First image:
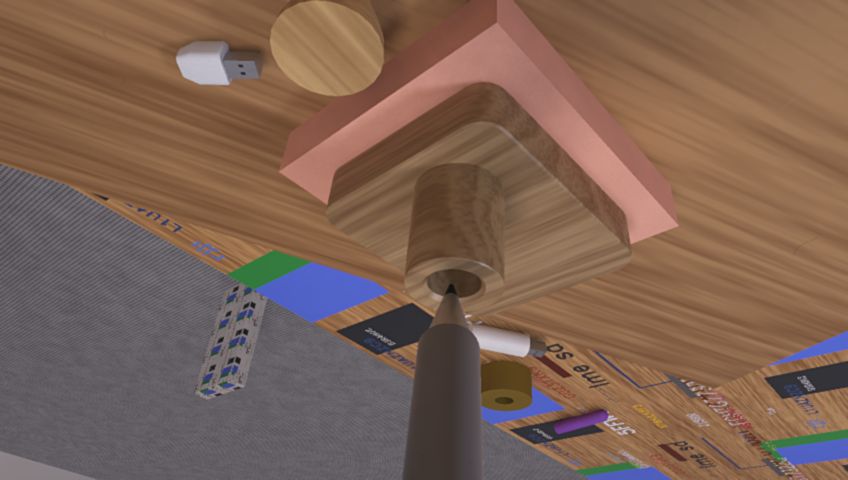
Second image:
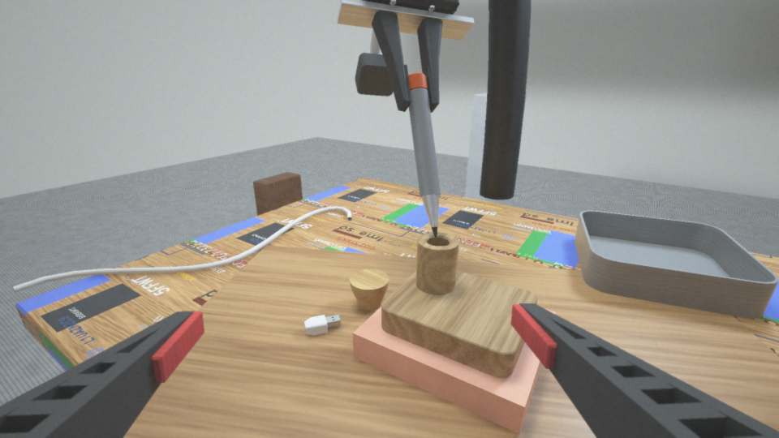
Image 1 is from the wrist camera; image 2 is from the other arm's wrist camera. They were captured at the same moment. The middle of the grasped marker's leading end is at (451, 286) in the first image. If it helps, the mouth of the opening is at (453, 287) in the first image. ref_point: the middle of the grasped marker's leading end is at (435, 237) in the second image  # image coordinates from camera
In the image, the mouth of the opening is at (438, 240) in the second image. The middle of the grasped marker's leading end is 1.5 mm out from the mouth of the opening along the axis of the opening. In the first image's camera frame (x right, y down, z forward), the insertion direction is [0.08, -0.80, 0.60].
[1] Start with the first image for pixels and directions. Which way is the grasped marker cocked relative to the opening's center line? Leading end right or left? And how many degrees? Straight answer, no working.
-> 0.4° left
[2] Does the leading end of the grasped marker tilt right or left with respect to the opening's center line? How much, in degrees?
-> 0.4° left
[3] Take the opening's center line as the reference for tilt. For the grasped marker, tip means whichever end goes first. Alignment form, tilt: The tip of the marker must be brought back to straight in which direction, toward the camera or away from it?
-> The tip must be brought back 26.9° toward the camera.
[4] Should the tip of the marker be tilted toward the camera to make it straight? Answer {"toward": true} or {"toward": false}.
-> {"toward": true}
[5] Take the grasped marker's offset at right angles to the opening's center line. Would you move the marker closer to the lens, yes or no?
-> No
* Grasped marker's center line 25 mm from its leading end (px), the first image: (449, 331)
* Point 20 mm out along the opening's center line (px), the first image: (450, 343)
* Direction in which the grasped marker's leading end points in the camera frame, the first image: [0.07, -0.44, 0.90]
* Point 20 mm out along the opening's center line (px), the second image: (439, 216)
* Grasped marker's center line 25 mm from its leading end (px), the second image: (431, 206)
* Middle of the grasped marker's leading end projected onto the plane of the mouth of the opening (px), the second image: (435, 239)
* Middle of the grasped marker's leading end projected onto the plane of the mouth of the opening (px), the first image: (451, 282)
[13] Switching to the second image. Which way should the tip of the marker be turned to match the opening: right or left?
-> Left
